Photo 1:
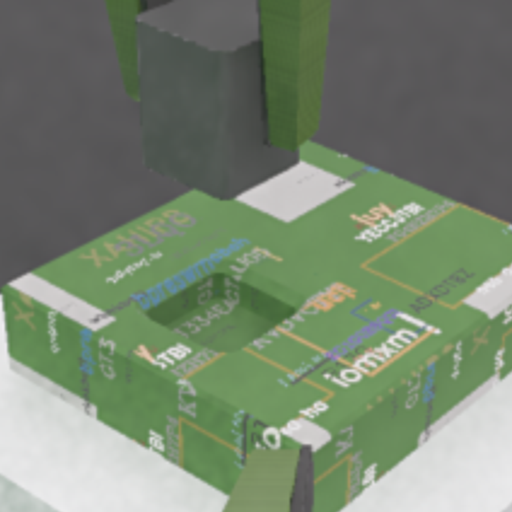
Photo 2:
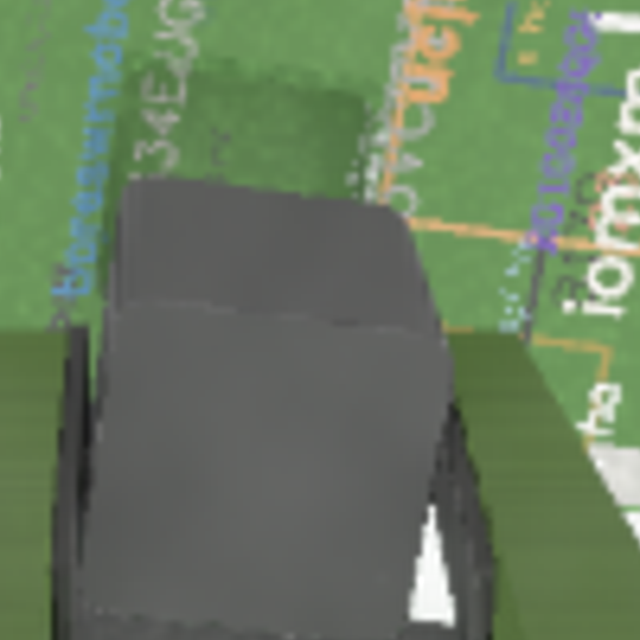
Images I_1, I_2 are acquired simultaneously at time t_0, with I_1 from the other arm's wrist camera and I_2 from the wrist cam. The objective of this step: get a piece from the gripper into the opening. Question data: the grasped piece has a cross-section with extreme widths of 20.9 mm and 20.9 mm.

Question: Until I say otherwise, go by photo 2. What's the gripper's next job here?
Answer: It's lined up and straight, so slide it straight in.
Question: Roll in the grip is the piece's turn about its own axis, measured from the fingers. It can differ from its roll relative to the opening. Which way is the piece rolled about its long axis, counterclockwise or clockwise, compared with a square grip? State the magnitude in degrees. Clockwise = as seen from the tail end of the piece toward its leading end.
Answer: 8 degrees clockwise
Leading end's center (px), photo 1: (221, 162)
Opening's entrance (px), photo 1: (221, 303)
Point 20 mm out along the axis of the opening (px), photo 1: (221, 211)
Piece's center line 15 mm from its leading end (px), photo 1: (220, 84)
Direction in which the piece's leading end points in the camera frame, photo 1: [-0.07, 0.81, 0.58]
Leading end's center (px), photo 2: (248, 326)
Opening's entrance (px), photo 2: (234, 208)
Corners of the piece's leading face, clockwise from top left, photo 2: (123, 169), (416, 207), (368, 478), (85, 441)
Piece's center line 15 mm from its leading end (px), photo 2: (255, 404)
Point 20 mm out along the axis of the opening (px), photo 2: (242, 286)
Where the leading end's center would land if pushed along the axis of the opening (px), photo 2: (234, 206)
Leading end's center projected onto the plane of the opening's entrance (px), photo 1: (222, 303)
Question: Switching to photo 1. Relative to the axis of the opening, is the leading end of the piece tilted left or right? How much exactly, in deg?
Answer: 0 degrees
